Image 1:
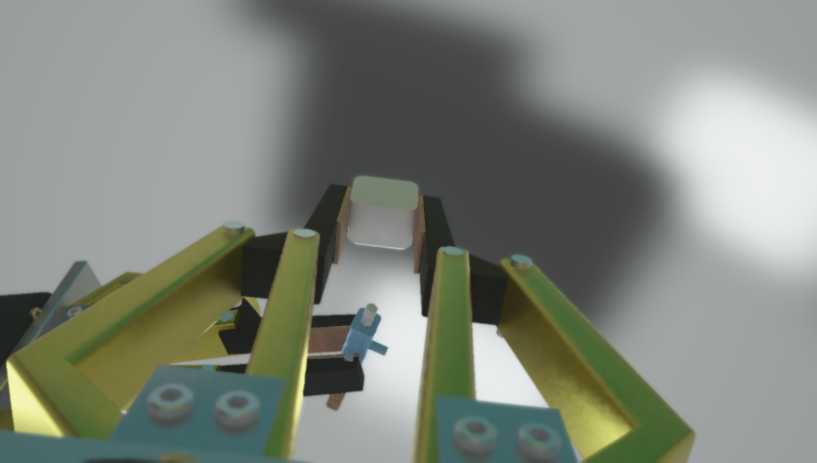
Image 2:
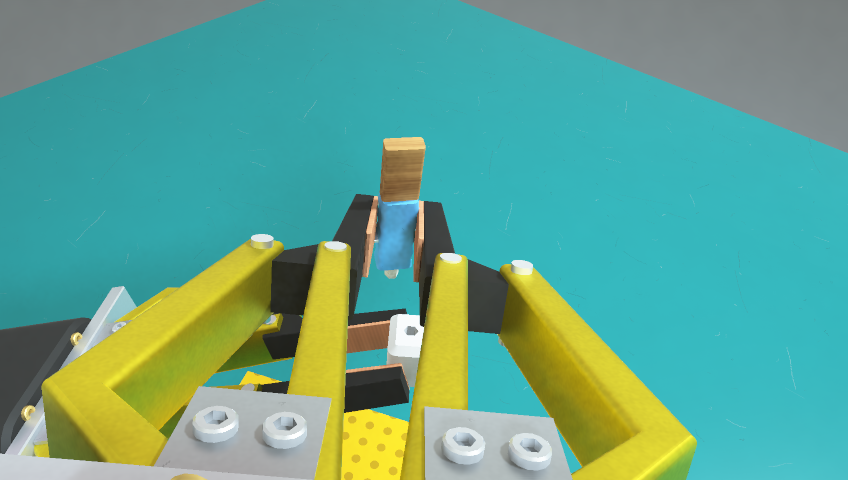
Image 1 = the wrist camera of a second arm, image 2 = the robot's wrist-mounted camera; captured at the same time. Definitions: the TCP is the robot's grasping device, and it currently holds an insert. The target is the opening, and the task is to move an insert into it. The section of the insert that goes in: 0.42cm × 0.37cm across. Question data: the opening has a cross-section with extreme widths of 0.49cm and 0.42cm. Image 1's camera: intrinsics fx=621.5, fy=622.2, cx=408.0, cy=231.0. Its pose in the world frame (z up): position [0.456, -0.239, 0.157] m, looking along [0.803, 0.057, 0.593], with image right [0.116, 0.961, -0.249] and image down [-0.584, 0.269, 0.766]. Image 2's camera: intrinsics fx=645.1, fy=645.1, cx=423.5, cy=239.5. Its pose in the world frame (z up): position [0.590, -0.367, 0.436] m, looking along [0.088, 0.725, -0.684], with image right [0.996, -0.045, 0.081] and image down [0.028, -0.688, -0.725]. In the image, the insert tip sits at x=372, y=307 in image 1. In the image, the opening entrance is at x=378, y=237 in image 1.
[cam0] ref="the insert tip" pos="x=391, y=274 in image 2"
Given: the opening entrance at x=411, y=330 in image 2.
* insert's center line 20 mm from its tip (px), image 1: x=356, y=347
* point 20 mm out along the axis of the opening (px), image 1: x=372, y=286
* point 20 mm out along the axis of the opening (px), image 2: x=415, y=283
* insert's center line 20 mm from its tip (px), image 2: x=395, y=227
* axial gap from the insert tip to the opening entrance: 22.3 mm
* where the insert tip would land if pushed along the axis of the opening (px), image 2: x=388, y=327
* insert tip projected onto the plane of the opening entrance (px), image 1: x=378, y=252

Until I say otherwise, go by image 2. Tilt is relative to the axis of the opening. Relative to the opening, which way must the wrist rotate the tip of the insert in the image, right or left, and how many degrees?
Right, 2 degrees

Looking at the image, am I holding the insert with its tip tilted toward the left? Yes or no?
Yes

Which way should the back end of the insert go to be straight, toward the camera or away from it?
Away from the camera, by 10°.

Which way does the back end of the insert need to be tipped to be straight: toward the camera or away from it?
The back end needs to be tipped away from the camera.

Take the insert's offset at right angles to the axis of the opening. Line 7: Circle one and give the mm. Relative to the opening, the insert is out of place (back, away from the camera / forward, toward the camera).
Back, away from the camera, 0.6 mm

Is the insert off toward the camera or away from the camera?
away from the camera

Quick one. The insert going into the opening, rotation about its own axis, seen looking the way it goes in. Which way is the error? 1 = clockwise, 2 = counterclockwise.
2
